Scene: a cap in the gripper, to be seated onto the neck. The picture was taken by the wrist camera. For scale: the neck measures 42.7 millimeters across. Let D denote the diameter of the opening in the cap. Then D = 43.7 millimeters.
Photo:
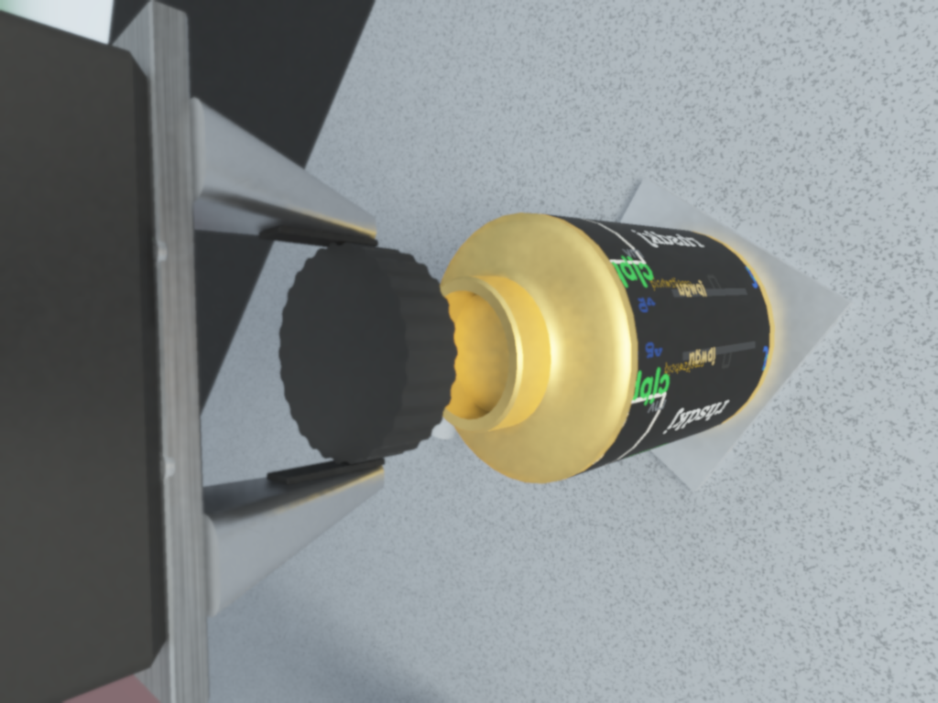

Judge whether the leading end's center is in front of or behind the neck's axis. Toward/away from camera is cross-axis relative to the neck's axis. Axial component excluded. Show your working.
Leading end at (383, 352), neck at (462, 355)
Gap along the axis ≈ 27.2 mm
Pushed straight on, it lands at (470, 344)
Its miss has a component of 8.2 px toward the viewer
Scale that way ≈ 2.43 px/mm
Offset = 8.2 / 2.43 = 3.4 mm
So: In front
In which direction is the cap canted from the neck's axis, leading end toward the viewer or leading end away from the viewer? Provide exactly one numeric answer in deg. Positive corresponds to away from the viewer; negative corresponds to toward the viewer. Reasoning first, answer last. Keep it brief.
If it were straight, the cap would be seen about 57° from end-on
It's seen about 51° from end-on
Its back end leans 57 - 51 = 6° toward the viewer, so its leading end points away from the viewer
So: 6
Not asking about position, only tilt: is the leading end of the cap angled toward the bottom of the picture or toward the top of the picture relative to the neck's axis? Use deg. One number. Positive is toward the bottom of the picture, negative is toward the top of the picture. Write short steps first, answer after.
Leading end at (383, 352)
10 mm back along its center line: (348, 353)
If it were straight, that would be at (346, 355)
The difference has a component of 2.1 px toward the top of the picture
At about 4.46 px/mm, that's 2.1 / 4.46 = 0.5 mm
Its back end leans asin(0.5 / 10) = 3° that way, so its leading end points toward the bottom of the picture
So: 3
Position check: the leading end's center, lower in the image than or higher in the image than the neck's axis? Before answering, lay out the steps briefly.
Leading end at (383, 352), neck at (462, 355)
Gap along the axis ≈ 27.2 mm
Pushed straight on, it lands at (470, 344)
Its miss has a component of 10.5 px toward the top of the picture
Scale that way ≈ 3.72 px/mm
Offset = 10.5 / 3.72 = 2.8 mm
So: Higher
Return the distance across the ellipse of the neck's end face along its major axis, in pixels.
152
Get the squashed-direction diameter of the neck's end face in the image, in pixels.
98
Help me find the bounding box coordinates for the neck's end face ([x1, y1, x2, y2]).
[418, 279, 517, 430]
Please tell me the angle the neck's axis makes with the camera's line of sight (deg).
50
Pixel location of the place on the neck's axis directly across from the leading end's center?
(377, 364)
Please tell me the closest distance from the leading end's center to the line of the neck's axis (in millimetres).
4.4
